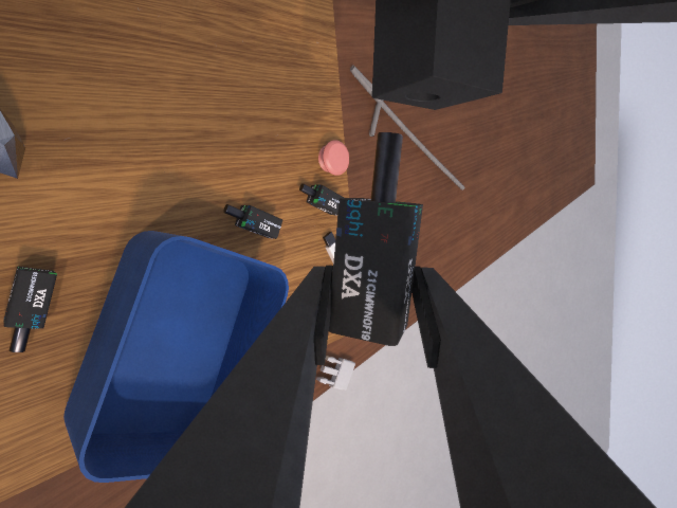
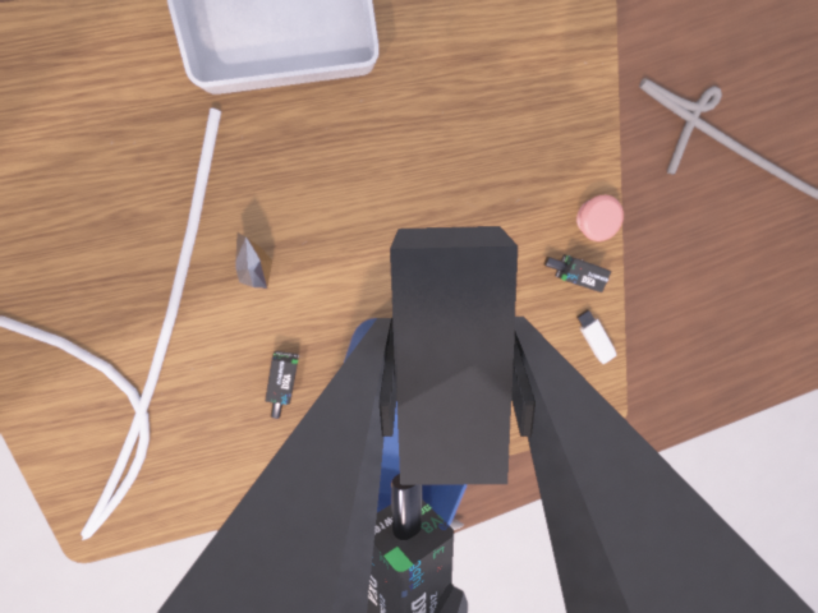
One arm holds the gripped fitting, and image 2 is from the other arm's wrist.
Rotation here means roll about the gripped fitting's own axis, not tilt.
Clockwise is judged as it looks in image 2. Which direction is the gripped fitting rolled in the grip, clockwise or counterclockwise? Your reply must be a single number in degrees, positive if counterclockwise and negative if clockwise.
-16
